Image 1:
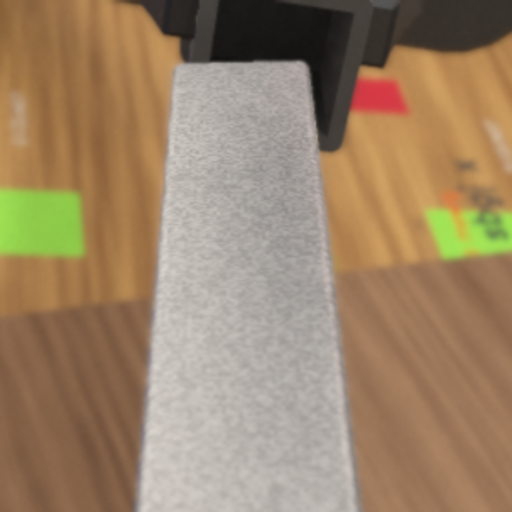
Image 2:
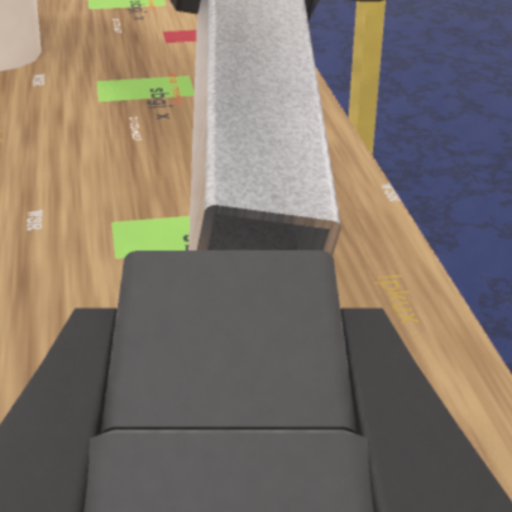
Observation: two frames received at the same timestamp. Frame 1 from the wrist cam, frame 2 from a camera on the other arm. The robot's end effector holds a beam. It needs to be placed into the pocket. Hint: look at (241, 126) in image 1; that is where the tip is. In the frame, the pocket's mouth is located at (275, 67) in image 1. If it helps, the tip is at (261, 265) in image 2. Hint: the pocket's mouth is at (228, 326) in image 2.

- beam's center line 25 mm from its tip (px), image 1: (243, 239)
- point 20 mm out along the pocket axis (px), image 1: (279, 141)
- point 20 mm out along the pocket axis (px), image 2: (228, 206)
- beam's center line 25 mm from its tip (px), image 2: (254, 141)
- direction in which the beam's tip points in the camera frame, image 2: [0.01, 0.61, -0.79]
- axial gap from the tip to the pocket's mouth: 12.3 mm
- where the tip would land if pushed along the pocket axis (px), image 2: (264, 344)
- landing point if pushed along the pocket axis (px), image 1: (241, 81)
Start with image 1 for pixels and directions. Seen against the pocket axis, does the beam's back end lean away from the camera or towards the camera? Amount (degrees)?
0.1° away
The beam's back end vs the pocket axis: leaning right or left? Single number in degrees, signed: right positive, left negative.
0.5
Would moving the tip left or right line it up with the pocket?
right
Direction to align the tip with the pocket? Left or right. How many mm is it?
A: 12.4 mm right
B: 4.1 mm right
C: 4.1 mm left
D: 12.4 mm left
B
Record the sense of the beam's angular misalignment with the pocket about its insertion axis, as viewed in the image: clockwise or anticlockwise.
anticlockwise
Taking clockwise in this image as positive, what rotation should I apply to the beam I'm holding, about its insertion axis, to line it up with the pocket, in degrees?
+10.0°
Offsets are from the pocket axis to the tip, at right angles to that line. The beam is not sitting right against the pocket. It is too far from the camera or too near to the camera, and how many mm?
Too far from the camera, by 1.7 mm.
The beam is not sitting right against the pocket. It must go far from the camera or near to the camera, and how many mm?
Near to the camera, by 1.7 mm.
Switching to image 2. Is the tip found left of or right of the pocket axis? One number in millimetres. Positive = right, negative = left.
3.6
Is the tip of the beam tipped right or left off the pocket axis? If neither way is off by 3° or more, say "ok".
ok
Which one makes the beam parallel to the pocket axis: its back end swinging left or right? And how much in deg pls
0.5° right
